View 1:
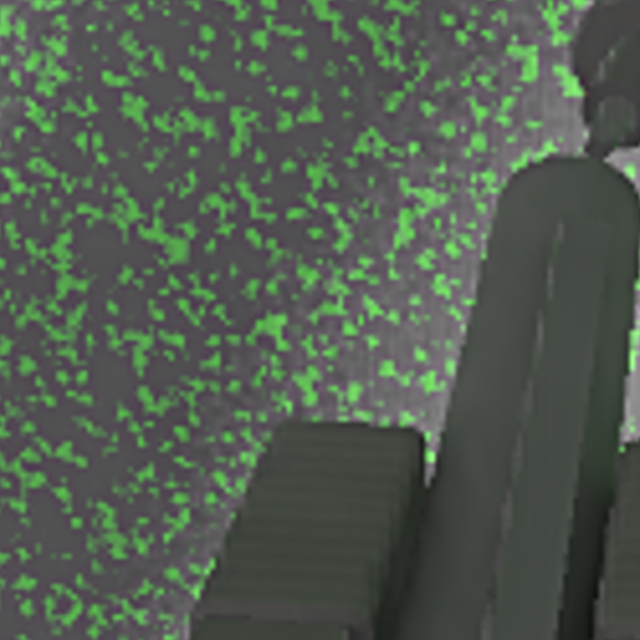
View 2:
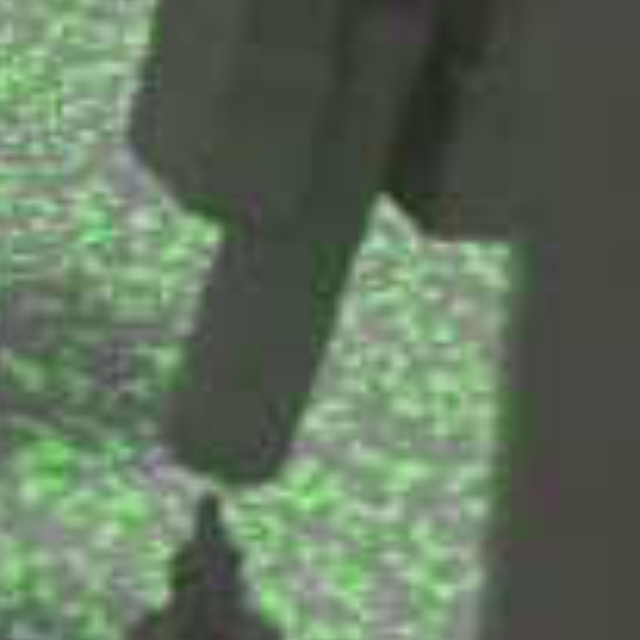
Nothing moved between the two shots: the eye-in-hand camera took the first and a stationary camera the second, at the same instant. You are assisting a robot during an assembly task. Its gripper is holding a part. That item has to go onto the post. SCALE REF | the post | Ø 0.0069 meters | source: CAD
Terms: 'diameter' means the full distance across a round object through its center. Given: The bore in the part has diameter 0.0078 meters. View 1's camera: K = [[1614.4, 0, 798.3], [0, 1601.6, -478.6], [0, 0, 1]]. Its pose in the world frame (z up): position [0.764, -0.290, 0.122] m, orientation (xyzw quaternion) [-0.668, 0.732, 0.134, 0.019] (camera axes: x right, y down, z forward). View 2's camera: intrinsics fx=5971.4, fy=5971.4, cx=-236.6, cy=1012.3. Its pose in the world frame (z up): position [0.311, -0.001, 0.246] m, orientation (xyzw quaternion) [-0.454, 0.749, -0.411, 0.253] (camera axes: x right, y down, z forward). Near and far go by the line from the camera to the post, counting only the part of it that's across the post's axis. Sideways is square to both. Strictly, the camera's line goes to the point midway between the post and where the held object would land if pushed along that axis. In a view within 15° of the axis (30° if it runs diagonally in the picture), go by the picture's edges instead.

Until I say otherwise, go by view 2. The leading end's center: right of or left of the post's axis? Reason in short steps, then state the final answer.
Leading end at (219, 454), post at (209, 499)
Gap along the axis ≈ 5.4 mm
Pushed straight on, it lands at (217, 511)
Its miss has a component of 8.0 px right
Scale that way ≈ 11.78 px/mm
Offset = 8.0 / 11.78 = 0.7 mm
Answer: Right
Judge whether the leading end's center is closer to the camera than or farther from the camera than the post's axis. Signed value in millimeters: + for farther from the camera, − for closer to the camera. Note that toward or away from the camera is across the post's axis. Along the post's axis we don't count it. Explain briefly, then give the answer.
View 2: leading end at (219, 454), post at (209, 499)
View 1: leading end at (570, 213), post at (596, 150)
Let g be the gap along the axis, d the offset away from view 2's camera, and s the offset to the right in view 2
s ≈ 0.7 mm
In view 2 it looks 3.9 mm out along the axis: 0.89 g + 0.46 d = 3.9
In view 1 it looks 4.8 mm out along the axis: 0.59 g - 0.8 d - 0.05 s = 4.8
Solving: g = 5.4 mm, d = -2.0 mm
Answer: -2.0
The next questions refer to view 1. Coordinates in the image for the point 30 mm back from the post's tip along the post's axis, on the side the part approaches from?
(435, 417)
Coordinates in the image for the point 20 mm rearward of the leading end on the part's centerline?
(533, 431)
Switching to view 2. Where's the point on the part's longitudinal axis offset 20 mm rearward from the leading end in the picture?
(288, 247)
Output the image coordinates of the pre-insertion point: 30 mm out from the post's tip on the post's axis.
(222, 176)
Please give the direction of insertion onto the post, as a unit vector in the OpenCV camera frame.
[0.01, 0.85, 0.53]
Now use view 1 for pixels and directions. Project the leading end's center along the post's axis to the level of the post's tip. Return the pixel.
(594, 174)
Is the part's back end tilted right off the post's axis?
Yes
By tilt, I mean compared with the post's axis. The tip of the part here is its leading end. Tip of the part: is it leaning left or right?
Left.
